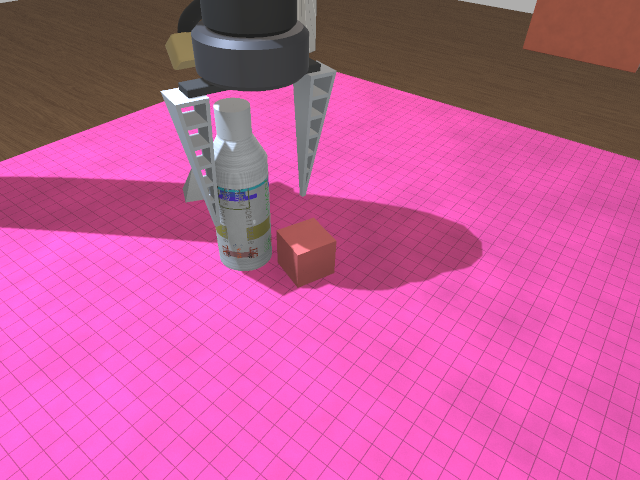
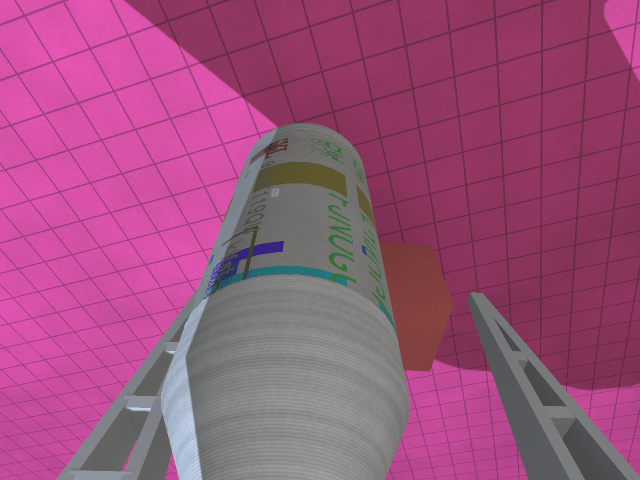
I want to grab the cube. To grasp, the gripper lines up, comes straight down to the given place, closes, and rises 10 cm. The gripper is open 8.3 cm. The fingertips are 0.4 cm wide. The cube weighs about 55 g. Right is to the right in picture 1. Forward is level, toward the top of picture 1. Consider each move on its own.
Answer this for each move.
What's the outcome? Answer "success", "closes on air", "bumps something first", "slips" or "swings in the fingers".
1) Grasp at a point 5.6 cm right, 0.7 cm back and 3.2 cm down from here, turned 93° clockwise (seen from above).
success
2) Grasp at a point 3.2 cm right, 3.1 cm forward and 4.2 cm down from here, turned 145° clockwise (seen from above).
bumps something first
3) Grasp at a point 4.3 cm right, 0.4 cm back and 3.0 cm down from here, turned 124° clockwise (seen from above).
success
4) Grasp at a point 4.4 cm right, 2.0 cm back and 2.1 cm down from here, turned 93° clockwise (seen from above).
success
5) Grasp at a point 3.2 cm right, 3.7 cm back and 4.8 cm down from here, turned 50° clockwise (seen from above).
bumps something first
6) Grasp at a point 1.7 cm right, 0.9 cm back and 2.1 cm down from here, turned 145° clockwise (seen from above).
slips
